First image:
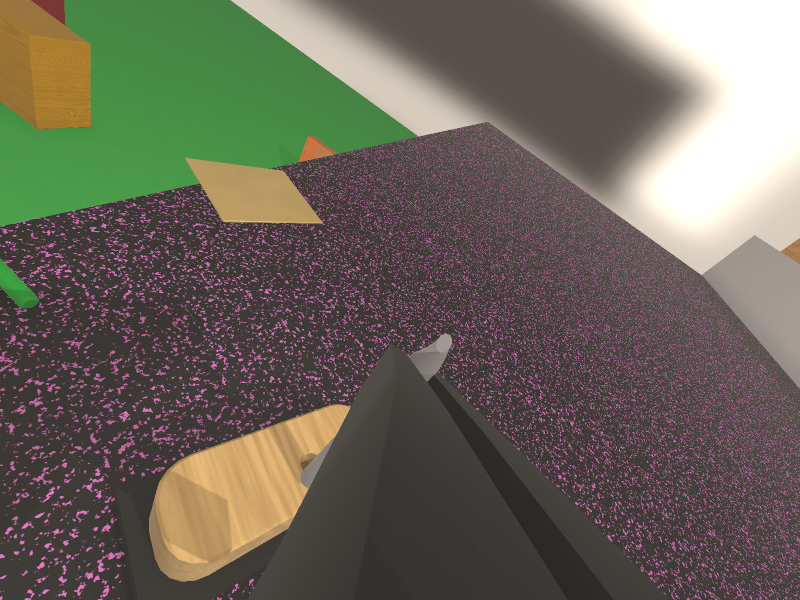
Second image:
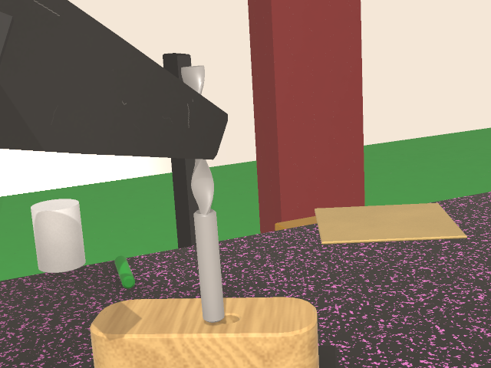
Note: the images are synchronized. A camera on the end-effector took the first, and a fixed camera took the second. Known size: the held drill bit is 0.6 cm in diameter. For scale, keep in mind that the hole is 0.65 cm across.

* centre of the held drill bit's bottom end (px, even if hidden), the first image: (309, 478)
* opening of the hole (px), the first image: (312, 463)
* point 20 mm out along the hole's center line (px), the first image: (336, 432)
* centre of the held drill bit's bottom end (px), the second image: (213, 318)
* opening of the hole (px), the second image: (227, 318)
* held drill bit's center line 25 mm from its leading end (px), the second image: (206, 232)
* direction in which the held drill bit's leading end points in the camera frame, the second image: [0.07, 0.96, 0.27]
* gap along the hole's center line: 2 mm
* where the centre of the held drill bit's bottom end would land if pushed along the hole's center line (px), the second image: (214, 324)
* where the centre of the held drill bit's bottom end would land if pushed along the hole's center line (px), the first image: (308, 480)
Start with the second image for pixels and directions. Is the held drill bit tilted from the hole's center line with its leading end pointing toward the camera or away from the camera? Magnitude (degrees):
2.3° away
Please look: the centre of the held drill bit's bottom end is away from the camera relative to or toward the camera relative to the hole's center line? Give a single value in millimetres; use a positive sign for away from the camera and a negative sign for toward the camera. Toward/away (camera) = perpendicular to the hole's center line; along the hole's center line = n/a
-3
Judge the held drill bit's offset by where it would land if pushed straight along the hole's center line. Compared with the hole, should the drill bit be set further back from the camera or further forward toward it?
Further back
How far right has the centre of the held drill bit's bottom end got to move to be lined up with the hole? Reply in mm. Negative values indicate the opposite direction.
4
